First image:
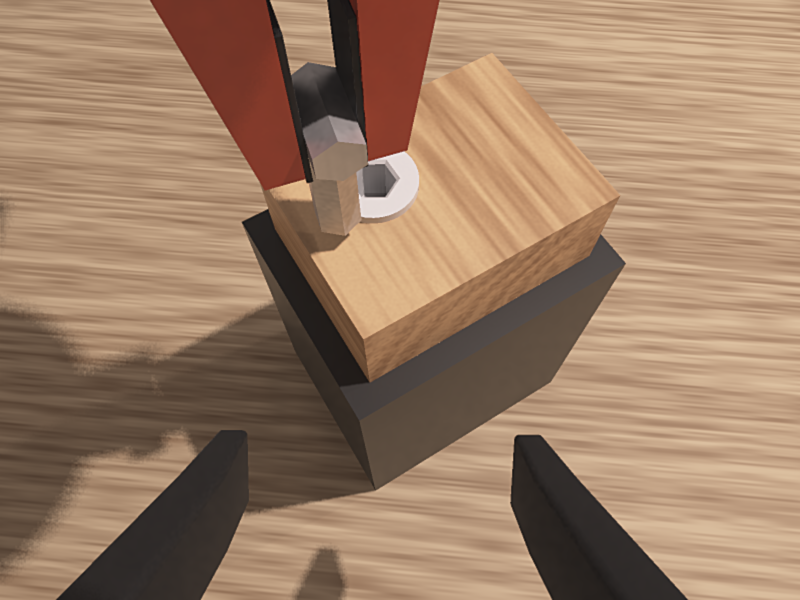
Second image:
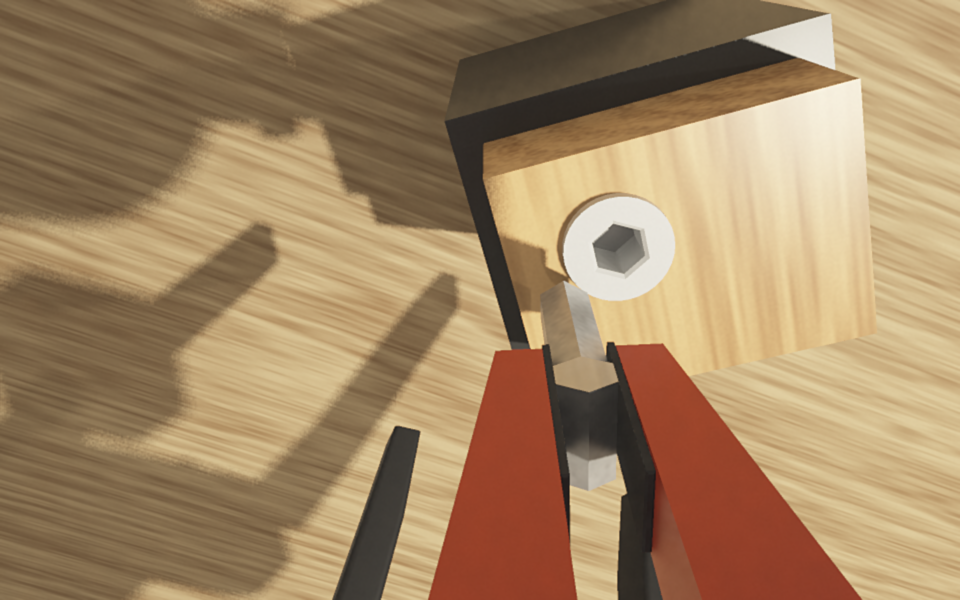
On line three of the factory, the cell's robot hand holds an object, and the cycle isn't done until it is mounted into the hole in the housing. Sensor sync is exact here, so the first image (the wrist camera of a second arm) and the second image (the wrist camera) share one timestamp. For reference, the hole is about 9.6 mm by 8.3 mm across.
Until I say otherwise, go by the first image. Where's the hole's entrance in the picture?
(373, 178)

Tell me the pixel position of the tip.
(338, 217)

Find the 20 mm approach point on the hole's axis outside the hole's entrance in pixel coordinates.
(368, 112)

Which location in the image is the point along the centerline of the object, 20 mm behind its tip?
(327, 153)

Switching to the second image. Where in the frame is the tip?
(563, 304)

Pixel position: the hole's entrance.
(619, 250)

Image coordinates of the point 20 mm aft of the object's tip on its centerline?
(575, 361)

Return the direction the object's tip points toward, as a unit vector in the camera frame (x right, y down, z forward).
[0.01, -0.42, 0.91]

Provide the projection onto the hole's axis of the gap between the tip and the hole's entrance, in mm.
2.7 mm

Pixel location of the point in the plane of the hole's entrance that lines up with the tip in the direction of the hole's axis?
(562, 297)

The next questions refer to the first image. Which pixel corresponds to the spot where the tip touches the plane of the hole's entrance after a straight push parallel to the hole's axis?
(339, 225)

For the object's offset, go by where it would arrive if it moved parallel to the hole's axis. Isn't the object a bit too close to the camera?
Yes

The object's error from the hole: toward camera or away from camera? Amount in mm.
Toward camera, 10.2 mm.

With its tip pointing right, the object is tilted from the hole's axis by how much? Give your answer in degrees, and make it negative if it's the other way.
0

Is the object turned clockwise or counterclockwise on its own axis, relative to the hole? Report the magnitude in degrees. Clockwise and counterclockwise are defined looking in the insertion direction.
clockwise, 12°

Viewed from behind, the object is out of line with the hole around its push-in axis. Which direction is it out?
Clockwise

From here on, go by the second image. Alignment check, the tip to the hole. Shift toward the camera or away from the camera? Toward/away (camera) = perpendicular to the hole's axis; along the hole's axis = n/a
toward

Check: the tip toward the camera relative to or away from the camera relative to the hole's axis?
away
